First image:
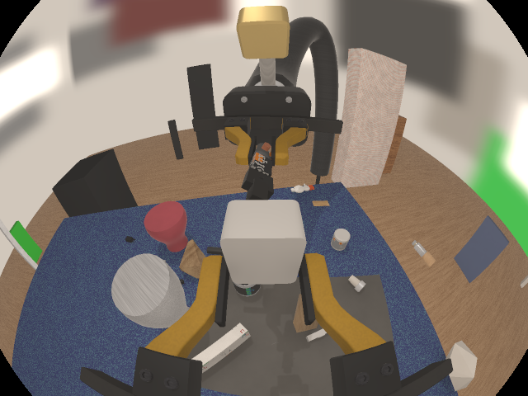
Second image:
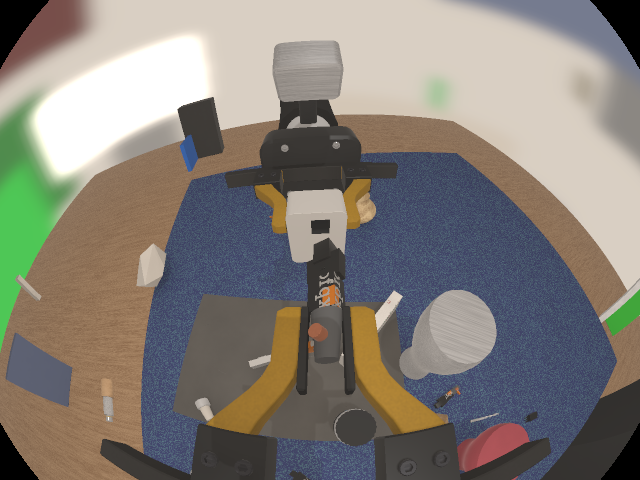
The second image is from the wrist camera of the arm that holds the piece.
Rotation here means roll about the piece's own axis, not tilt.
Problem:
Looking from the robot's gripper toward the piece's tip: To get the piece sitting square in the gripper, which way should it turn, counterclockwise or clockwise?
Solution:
clockwise
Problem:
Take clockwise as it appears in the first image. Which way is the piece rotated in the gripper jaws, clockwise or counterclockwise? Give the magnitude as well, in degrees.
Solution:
clockwise, 31 deg
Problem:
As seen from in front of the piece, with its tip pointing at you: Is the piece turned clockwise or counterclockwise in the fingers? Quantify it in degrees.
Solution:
clockwise, 31 deg
